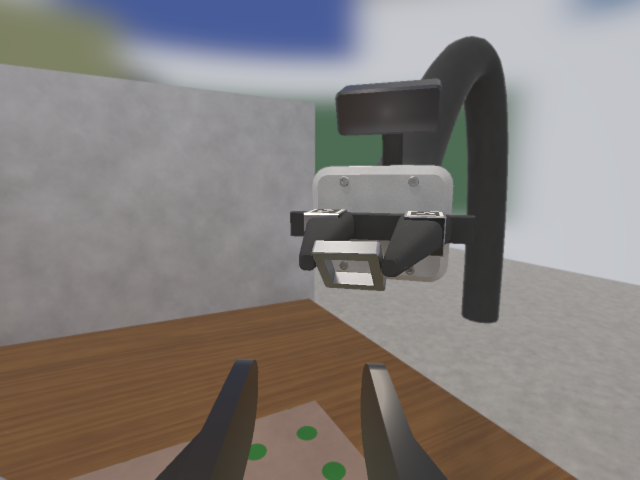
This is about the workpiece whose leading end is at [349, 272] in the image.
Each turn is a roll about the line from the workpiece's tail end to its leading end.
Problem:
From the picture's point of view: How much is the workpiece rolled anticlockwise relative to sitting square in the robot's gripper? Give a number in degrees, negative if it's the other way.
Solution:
3
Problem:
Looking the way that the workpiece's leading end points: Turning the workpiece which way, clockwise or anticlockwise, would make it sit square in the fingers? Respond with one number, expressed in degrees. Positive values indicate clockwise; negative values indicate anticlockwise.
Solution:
-3
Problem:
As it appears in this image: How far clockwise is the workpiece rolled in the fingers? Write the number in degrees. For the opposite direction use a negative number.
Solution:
-3
